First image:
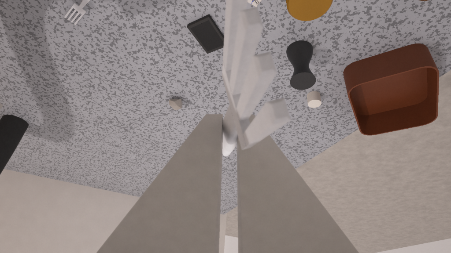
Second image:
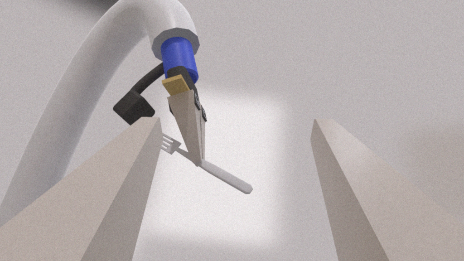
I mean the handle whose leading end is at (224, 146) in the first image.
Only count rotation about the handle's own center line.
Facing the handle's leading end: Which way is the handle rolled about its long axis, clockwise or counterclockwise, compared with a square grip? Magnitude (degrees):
15° clockwise
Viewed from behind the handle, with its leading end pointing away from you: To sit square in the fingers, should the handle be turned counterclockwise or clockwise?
clockwise
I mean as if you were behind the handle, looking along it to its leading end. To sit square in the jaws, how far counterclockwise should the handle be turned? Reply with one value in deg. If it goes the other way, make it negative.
-15
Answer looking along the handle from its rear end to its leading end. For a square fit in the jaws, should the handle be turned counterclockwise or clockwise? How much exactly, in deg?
15° clockwise
